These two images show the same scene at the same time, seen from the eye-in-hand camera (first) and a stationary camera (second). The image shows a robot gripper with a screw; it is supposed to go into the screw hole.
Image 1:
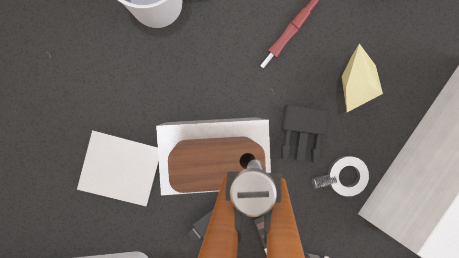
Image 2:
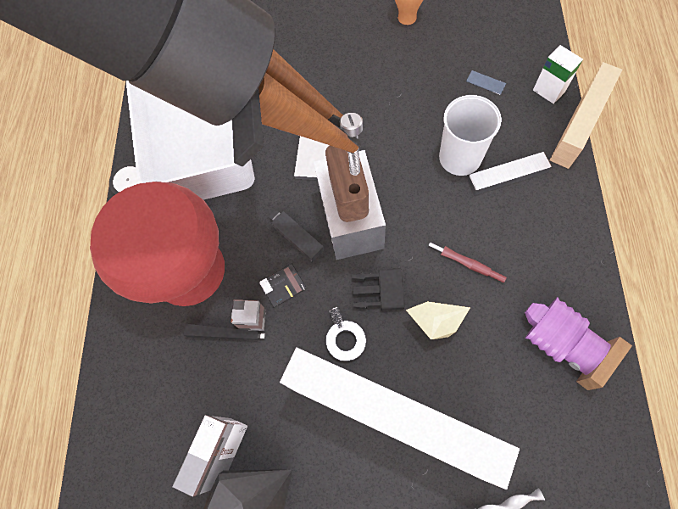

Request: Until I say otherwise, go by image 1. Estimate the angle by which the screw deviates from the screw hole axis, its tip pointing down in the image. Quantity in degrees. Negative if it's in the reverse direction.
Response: +1

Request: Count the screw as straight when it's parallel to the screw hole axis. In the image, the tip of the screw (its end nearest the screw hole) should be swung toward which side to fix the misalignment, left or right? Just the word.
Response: left

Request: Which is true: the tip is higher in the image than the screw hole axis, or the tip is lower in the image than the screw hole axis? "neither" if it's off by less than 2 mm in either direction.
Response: neither

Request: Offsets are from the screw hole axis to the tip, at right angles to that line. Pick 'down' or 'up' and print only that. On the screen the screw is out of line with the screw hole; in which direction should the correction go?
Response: down
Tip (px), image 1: (255, 167)
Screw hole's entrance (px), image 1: (247, 161)
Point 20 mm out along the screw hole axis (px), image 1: (253, 167)
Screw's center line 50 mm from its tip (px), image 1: (253, 192)
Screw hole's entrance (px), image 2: (354, 188)
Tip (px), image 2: (355, 171)
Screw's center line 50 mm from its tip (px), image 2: (351, 123)
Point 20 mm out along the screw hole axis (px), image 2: (353, 176)
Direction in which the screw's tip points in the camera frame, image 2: [0.08, 0.49, 0.87]
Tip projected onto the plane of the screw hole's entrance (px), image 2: (356, 188)
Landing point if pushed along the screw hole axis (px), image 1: (247, 158)
